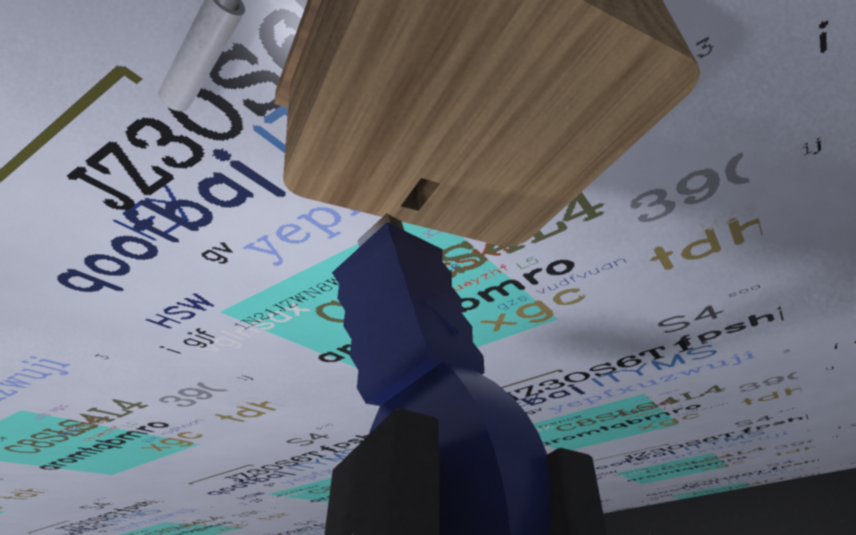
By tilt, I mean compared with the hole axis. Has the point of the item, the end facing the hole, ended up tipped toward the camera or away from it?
Away from it

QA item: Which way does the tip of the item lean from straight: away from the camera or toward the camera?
The tip leans 5° away from the camera.

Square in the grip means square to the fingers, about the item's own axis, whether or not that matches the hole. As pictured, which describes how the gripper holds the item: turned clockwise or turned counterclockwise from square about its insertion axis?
It's held turned clockwise from square.

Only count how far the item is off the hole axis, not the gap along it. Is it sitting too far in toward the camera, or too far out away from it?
Too far out away from it

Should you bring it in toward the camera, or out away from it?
In toward the camera

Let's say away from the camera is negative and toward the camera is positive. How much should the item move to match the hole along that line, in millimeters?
+4 mm

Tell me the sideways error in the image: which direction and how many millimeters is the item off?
Left, 10 mm

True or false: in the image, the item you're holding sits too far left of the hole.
True

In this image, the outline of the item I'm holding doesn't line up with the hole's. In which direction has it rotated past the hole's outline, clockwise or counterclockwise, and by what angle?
Clockwise, 19°.

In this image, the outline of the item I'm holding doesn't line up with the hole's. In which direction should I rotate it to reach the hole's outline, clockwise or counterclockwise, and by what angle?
Counterclockwise, 19°.

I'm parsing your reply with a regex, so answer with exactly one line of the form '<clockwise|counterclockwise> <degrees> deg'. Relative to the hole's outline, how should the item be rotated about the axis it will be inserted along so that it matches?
counterclockwise 19 deg

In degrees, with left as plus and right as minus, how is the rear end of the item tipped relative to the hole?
-11°
